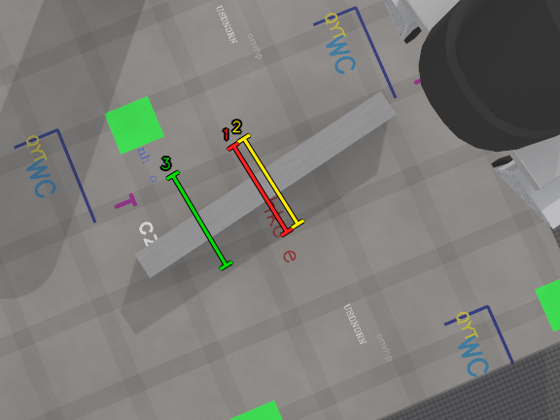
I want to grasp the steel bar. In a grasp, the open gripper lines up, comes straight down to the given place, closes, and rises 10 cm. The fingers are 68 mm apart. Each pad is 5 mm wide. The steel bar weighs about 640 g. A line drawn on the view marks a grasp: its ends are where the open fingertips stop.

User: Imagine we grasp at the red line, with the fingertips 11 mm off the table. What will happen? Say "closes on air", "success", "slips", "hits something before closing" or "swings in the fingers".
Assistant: success
